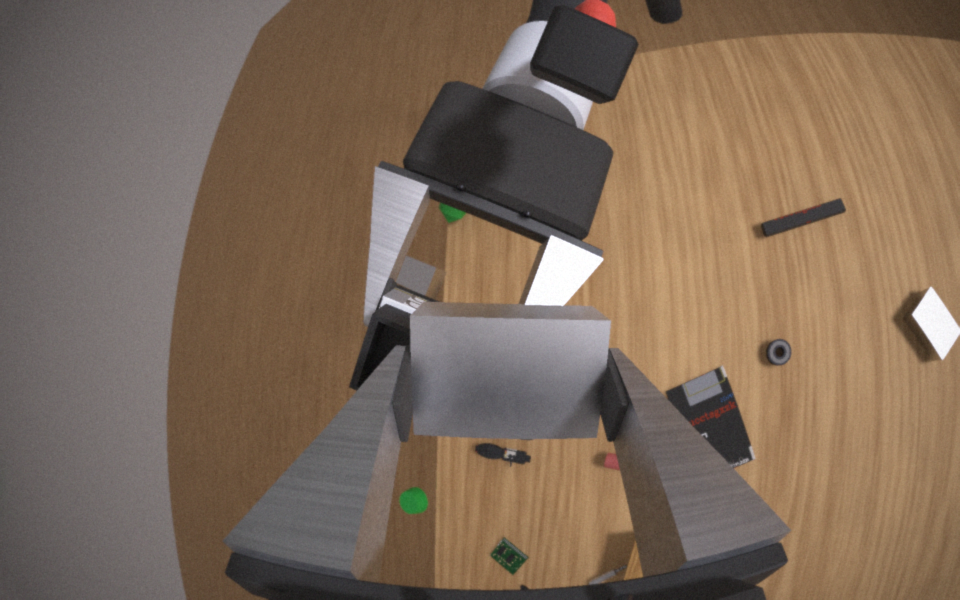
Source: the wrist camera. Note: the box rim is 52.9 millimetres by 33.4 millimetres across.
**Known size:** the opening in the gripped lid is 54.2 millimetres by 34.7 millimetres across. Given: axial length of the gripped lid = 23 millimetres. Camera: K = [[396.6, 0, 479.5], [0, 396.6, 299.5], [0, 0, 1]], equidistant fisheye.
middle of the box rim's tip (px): (421, 377)
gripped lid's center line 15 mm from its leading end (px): (508, 372)
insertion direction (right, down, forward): [0.02, -0.18, 0.98]
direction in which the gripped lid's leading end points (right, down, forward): [0.03, -0.17, 0.98]
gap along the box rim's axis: 12.2 mm
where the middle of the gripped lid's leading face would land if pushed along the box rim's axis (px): (505, 347)
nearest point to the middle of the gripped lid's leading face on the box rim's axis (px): (416, 389)

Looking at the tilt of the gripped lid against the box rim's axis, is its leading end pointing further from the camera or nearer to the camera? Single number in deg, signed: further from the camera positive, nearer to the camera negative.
0.2

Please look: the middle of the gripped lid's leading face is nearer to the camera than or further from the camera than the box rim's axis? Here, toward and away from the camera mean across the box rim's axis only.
nearer

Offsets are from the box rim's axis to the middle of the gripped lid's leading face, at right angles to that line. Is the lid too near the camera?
Yes

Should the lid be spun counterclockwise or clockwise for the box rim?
Clockwise

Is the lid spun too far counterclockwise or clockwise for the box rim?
Counterclockwise
